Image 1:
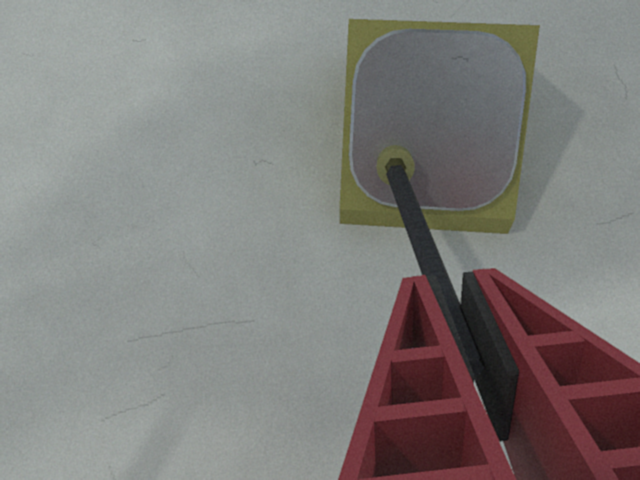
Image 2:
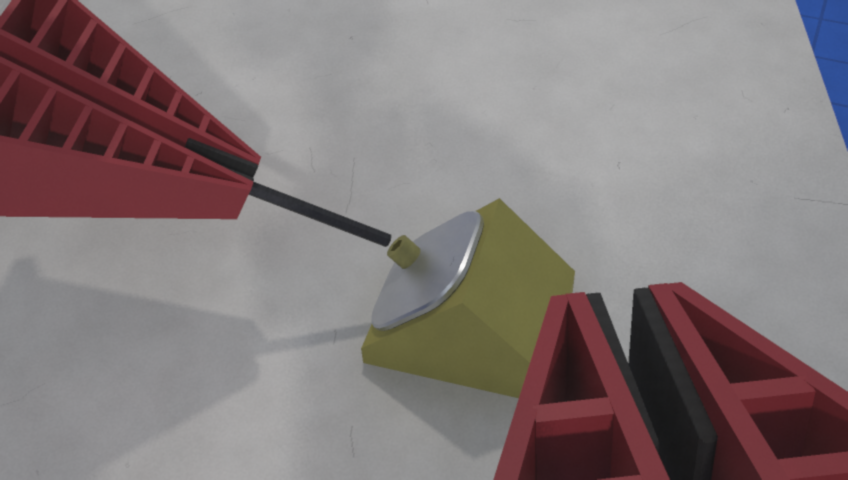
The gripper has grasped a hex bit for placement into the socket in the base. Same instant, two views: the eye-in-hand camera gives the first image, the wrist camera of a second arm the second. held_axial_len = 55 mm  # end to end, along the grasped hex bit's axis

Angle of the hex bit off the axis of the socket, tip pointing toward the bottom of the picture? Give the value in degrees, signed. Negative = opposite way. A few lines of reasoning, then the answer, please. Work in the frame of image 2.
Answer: Tip at (389, 241)
30 mm back along its center line: (290, 203)
If it were straight, that would be at (311, 172)
The difference has a component of 37.3 px toward the bottom of the picture
At about 3.63 px/mm, that's 37.3 / 3.63 = 10.3 mm
Its rear end leans asin(10.3 / 30) = 20° that way, so its tip points toward the top of the picture
So: -20
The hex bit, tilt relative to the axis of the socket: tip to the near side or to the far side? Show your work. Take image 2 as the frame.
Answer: If it were straight, the hex bit would be seen about 71° from end-on
It's seen about 78° from end-on
Its rear end leans 78 - 71 = 7° to the far side, so its tip points to the near side
So: near side
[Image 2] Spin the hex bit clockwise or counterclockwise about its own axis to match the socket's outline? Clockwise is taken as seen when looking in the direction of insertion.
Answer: clockwise
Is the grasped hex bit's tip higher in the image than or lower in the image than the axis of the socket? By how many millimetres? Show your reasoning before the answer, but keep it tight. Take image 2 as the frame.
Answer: Tip at (389, 241), socket at (396, 245)
Gap along the axis ≈ 2.3 mm
Pushed straight in, it lands at (395, 246)
Its miss has a component of 1.5 px toward the bottom of the picture
Scale that way ≈ 3.49 px/mm
Offset = 1.5 / 3.49 = 0.4 mm
So: lower, 0.4 mm
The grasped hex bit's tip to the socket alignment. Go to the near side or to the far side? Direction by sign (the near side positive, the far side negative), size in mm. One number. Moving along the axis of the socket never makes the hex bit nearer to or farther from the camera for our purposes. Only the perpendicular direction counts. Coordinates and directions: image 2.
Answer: 0.5
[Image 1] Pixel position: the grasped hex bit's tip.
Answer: (395, 172)
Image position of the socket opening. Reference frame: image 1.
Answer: (395, 167)
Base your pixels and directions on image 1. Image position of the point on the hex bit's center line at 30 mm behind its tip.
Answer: (428, 258)
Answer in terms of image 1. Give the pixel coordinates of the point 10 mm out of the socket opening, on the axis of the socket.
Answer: (396, 175)
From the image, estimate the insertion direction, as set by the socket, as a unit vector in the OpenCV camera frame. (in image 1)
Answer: [0.09, -0.27, 0.96]
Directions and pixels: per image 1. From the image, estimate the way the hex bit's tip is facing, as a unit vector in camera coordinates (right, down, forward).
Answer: [-0.08, -0.56, 0.82]
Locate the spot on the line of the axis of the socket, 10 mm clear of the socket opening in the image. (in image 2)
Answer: (371, 223)
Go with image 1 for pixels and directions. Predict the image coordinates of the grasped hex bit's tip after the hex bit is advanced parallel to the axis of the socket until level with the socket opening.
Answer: (395, 170)
